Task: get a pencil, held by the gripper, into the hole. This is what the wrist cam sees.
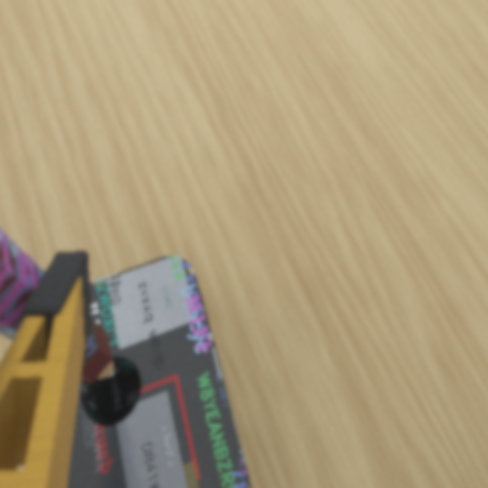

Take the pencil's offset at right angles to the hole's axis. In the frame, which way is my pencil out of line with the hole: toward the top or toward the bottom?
top

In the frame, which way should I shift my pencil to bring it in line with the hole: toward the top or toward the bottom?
bottom

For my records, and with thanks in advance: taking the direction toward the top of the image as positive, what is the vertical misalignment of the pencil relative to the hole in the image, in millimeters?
+3.3 mm
